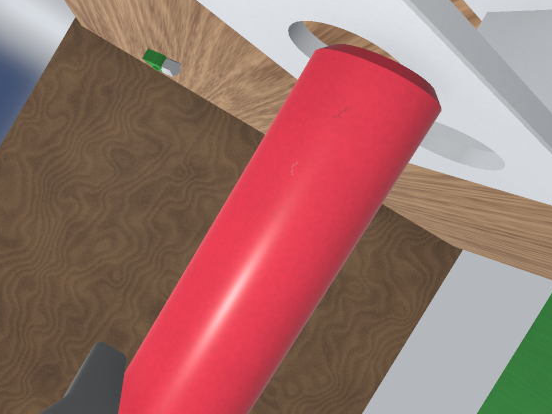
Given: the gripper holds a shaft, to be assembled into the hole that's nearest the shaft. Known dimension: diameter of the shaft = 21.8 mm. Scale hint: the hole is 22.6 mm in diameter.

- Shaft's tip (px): [380, 70]
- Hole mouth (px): [345, 57]
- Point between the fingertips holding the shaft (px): [164, 408]
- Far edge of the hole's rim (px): [337, 74]
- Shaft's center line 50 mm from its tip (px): [227, 320]
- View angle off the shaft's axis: 77 degrees
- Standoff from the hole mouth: 1 mm
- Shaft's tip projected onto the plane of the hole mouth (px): [383, 65]

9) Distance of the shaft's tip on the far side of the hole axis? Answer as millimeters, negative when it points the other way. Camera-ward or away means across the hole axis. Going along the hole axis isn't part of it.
-4

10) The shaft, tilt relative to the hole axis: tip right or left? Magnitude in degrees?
0 degrees

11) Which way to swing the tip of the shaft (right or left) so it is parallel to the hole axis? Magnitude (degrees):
0 degrees

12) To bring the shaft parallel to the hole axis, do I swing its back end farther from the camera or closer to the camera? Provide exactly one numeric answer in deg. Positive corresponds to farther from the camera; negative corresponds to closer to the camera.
-6
